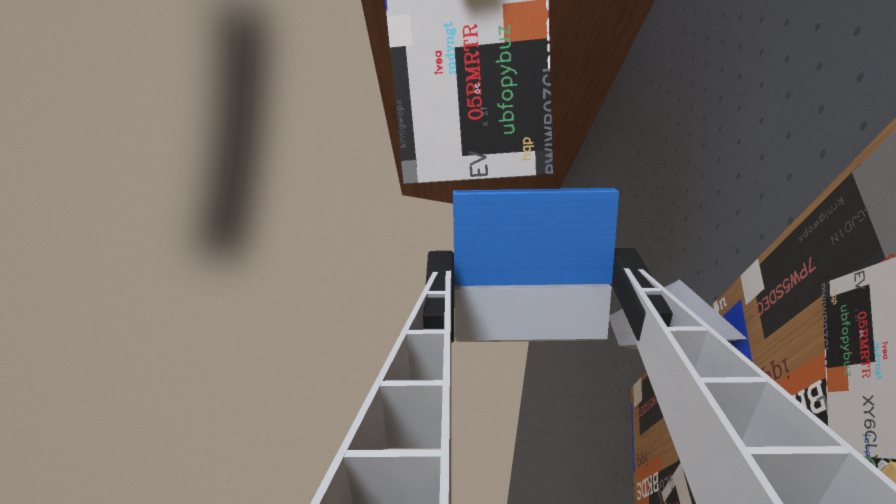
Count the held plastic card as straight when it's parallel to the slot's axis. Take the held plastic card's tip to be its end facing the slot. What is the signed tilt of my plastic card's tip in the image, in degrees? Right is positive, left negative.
4°
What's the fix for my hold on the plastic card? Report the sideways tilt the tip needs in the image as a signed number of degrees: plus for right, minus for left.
-4°
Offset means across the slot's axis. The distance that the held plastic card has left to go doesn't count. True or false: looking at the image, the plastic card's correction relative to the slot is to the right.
True
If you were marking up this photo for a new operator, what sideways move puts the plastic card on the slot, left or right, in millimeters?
Right, 20.8 mm
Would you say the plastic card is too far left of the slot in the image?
Yes
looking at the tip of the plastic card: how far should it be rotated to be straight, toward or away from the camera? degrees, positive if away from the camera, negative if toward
+2°
